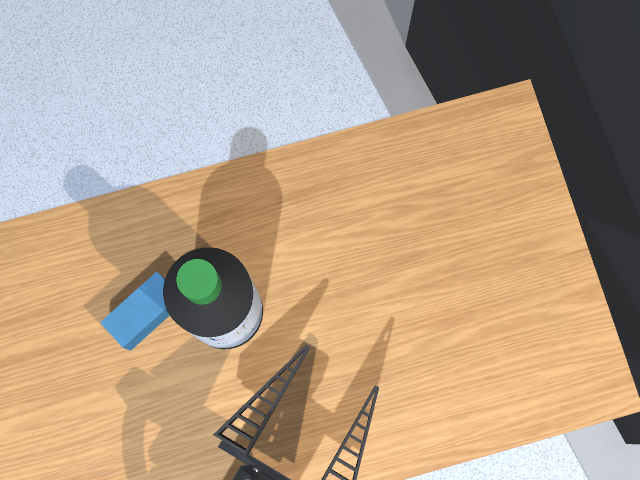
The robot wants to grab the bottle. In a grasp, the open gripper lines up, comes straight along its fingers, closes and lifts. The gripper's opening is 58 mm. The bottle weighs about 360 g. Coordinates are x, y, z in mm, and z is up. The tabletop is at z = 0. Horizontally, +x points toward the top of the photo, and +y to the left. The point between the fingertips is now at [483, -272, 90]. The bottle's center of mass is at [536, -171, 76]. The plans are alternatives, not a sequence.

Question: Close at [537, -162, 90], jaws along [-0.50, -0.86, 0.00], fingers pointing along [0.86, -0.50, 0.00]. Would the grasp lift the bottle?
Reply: No.

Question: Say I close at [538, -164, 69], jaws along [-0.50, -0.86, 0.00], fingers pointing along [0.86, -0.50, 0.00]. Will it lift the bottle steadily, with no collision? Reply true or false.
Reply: false
